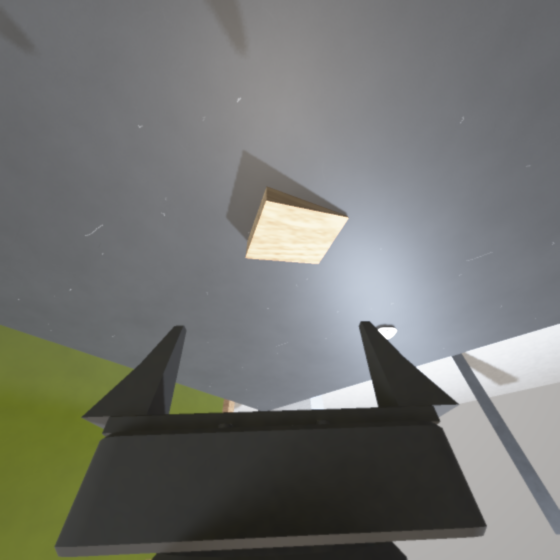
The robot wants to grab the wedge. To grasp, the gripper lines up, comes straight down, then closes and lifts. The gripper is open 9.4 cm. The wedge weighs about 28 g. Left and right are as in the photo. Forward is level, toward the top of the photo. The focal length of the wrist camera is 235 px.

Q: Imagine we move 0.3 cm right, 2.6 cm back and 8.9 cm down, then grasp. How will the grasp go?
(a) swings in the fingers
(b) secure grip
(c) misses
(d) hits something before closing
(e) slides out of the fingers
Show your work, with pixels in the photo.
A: Open fingertips: [223, 258] and [329, 257]
Their height above the table: 0.8 cm
Way in: clear.
The fingers overlap it by 0.6 cm from their tips.
They meet a corner or a slope.
That's too steep for friction to hold.
Answer: e

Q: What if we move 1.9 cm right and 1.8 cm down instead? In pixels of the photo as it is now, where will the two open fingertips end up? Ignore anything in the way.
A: [225, 300] and [382, 296]

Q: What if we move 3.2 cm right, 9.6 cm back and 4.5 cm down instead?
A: [258, 343] and [355, 340]

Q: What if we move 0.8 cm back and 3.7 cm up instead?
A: [169, 407] and [377, 400]

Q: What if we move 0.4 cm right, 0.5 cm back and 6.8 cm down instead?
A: [215, 254] and [339, 252]

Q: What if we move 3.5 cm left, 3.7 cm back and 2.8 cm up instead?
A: [128, 409] and [296, 404]

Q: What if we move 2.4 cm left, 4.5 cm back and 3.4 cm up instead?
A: [149, 425] and [315, 419]

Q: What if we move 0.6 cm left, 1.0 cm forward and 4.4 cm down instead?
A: [188, 260] and [335, 257]

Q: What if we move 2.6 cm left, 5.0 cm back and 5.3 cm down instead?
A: [186, 308] and [297, 306]
